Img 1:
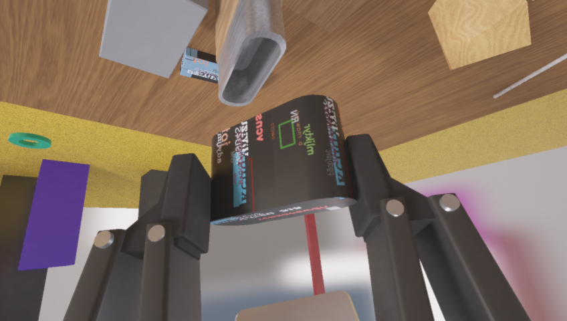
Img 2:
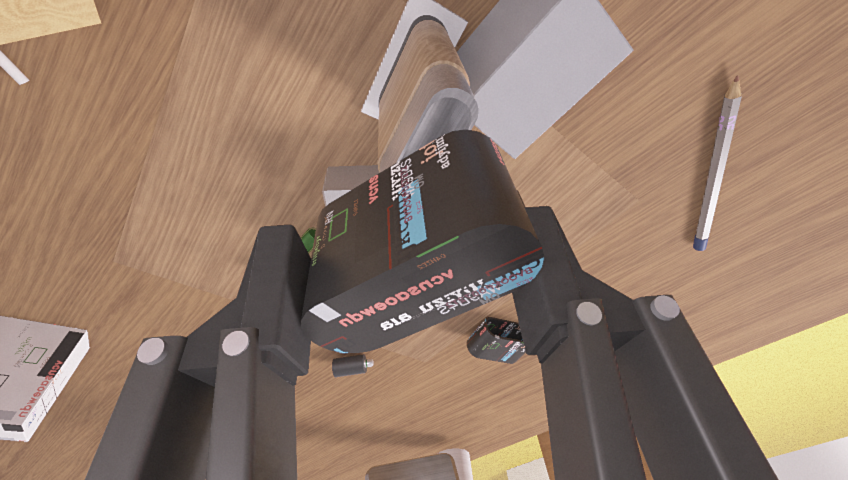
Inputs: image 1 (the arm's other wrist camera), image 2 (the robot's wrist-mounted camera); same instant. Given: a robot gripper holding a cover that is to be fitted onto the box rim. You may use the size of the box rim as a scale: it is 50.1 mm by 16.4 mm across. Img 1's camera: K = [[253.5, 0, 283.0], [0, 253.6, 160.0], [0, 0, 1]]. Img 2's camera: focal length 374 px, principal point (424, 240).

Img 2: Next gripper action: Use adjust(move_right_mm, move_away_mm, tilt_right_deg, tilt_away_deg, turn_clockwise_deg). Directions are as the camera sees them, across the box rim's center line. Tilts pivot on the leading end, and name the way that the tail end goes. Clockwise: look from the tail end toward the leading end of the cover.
adjust(7.2, 2.6, -1, -2, -30)
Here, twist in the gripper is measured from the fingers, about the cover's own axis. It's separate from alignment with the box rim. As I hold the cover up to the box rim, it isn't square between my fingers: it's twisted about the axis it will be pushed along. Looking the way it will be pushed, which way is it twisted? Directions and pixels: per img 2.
Counterclockwise
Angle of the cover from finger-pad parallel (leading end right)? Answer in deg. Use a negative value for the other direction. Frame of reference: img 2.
-1
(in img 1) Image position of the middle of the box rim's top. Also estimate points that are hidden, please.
(248, 76)
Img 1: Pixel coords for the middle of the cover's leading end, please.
(270, 127)
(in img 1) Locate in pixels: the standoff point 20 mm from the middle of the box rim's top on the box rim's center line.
(251, 117)
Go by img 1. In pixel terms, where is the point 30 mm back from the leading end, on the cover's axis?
(276, 201)
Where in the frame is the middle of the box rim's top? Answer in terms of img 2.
(425, 159)
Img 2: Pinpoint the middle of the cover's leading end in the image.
(406, 198)
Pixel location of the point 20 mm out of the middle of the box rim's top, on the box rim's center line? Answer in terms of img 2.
(431, 194)
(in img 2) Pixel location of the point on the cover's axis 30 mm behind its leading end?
(414, 282)
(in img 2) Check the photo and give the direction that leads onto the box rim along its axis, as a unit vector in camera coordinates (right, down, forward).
[-0.08, -0.67, 0.74]
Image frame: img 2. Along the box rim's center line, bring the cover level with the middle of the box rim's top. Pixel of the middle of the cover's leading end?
(402, 154)
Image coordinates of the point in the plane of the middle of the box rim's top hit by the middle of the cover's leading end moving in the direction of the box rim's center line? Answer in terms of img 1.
(266, 77)
